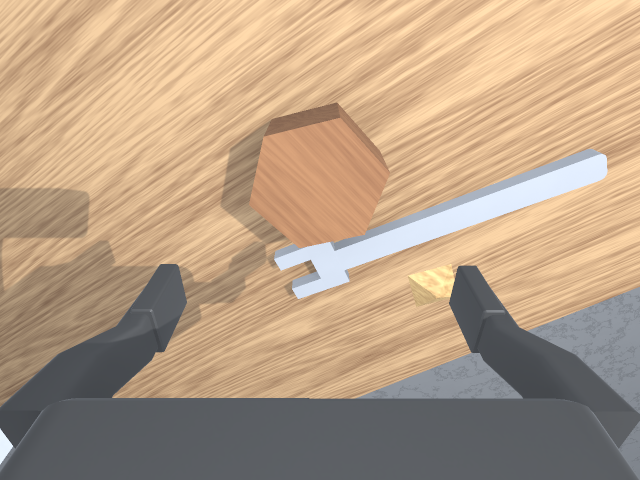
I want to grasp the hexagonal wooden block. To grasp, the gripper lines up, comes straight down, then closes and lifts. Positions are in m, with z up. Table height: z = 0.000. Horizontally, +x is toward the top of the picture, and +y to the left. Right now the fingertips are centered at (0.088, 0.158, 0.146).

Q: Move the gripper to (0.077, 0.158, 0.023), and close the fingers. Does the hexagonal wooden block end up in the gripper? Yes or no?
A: Yes
